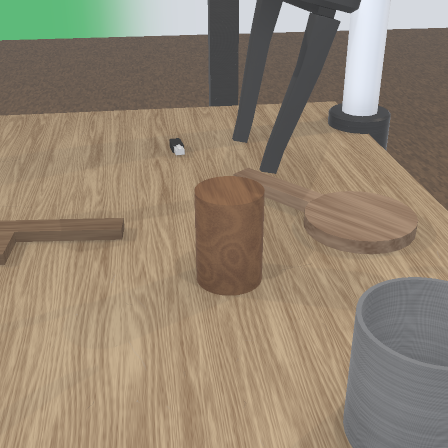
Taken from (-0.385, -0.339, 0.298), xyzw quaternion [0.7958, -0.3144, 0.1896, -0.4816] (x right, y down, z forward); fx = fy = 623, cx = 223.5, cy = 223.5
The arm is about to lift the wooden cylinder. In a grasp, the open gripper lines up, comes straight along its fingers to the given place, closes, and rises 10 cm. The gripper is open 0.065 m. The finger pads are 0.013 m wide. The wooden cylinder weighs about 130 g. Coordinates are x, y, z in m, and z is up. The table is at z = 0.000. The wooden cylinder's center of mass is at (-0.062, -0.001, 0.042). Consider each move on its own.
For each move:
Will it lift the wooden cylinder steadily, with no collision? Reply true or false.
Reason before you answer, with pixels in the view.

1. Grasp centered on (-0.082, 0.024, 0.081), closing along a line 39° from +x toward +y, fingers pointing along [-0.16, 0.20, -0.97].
Open fingertips: (183, 208) and (198, 176)
Their height above the table: 0.081 m
Way in: clear.
The fingers overlap it by 0.005 m from their tips.
They meet a corner or a slope.
That's too steep for friction to hold.
Answer: false

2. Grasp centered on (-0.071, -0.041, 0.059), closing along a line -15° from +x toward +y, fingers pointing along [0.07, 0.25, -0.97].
Open fingertips: (219, 248) and (290, 229)
Their height above the table: 0.059 m
Way in: clear.
Between the pads: nothing. They close 0.006 m to the side of it.
Answer: false
